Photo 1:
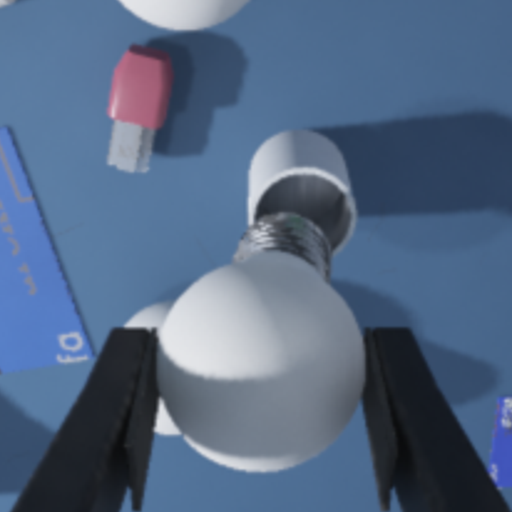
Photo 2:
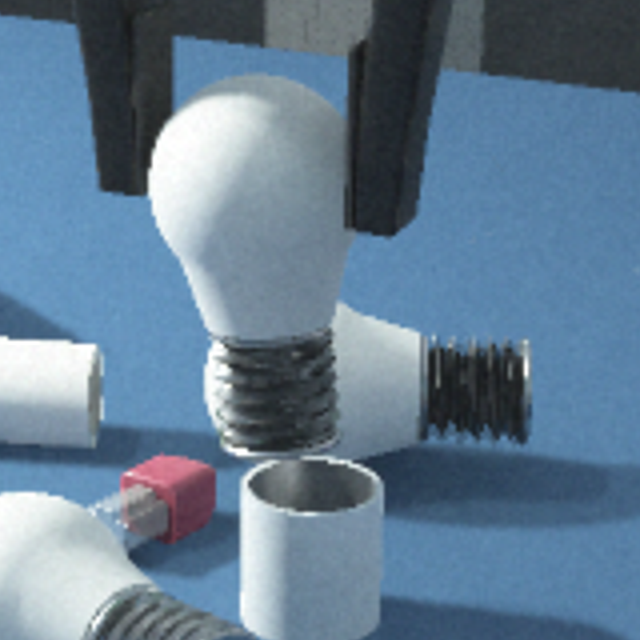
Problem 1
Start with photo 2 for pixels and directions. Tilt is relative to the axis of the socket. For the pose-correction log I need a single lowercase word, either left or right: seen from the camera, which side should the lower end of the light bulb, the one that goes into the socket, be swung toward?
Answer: left
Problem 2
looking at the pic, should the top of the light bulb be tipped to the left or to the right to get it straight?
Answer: right
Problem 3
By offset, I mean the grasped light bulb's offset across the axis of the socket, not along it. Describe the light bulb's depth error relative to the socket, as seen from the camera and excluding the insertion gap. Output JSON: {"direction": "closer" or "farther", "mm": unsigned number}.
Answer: {"direction": "closer", "mm": 3}
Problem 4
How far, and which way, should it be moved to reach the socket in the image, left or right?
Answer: 7 mm right
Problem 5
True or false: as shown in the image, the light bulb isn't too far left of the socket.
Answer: False
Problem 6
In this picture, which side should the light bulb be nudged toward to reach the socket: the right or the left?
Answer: It should be nudged toward the right.
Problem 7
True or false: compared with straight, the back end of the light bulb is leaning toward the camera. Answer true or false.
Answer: false
